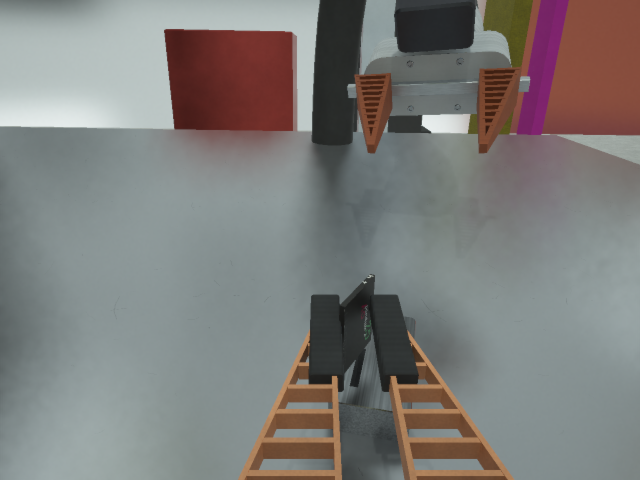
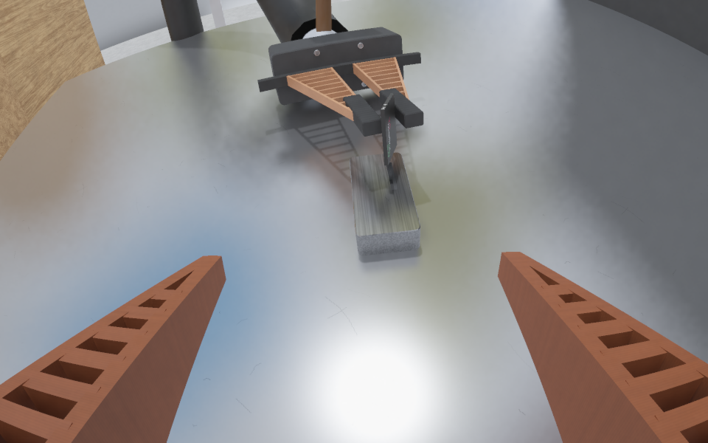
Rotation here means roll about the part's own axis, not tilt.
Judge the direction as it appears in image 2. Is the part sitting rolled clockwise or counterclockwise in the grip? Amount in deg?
Clockwise, 32 deg
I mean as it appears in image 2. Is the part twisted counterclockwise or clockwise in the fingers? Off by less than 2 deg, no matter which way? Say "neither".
Clockwise
